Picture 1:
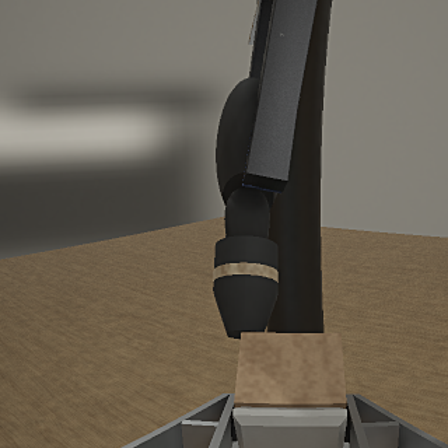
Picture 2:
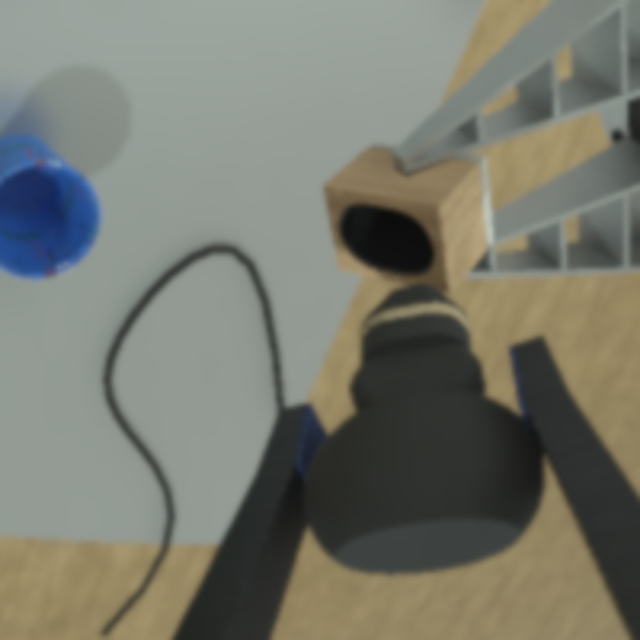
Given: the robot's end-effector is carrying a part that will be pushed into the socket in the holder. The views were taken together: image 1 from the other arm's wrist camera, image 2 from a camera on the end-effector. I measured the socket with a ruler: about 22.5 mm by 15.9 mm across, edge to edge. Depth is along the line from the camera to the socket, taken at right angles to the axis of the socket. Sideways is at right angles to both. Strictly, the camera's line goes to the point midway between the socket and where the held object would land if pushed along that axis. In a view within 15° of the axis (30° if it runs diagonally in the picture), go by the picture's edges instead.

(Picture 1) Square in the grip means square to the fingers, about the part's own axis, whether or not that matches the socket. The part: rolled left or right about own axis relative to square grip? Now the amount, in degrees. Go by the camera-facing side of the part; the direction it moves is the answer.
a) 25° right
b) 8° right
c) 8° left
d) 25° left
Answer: c
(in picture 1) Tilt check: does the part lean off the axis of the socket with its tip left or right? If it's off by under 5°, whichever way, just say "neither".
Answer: neither
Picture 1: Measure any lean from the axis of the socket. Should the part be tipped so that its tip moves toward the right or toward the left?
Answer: Its tip should move toward the left.
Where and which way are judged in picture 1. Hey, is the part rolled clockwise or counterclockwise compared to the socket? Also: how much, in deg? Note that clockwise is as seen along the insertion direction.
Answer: counterclockwise, 4°
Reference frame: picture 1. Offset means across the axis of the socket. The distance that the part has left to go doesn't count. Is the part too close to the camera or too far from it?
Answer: Too close
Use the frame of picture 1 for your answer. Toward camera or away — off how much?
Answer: 6.9 mm toward the camera.
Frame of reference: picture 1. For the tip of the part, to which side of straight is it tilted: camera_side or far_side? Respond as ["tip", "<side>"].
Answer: ["tip", "far_side"]
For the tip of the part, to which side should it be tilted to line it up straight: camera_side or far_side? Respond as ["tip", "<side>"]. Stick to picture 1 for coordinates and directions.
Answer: ["tip", "camera_side"]
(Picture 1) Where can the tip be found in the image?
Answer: (244, 335)
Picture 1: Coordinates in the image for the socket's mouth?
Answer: (291, 369)
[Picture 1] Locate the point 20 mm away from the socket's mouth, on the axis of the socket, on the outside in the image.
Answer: (292, 311)
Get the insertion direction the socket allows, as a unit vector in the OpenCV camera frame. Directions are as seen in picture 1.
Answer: [0.01, 0.47, -0.88]
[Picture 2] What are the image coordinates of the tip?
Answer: (412, 301)
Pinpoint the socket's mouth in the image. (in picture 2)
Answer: (385, 240)
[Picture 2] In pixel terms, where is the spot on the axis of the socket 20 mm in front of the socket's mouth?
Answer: (335, 292)
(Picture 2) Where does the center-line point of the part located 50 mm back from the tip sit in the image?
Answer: (422, 477)
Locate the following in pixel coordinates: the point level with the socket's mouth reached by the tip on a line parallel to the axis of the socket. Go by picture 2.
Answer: (422, 289)
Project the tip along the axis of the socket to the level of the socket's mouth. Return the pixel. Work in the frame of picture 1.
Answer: (243, 349)
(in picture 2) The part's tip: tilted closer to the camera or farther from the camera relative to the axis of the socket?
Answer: farther
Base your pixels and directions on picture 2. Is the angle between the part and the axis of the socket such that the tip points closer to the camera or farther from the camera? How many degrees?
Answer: farther, 20°
